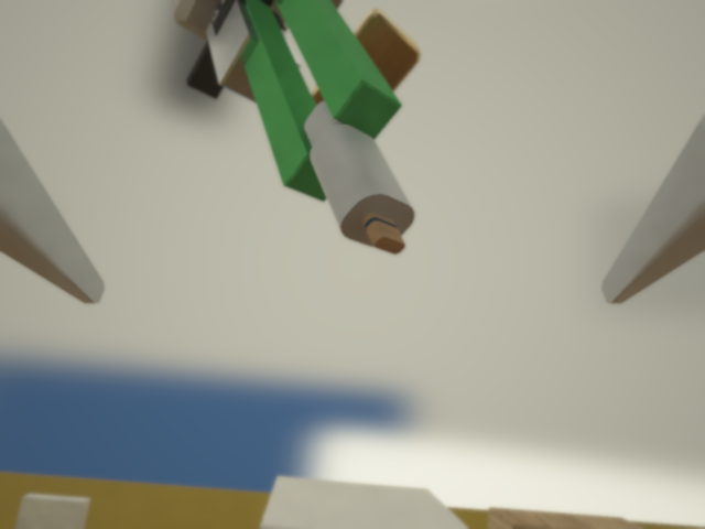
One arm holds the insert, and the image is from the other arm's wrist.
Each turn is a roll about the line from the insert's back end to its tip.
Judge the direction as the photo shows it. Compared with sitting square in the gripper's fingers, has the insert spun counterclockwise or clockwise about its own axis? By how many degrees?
0°
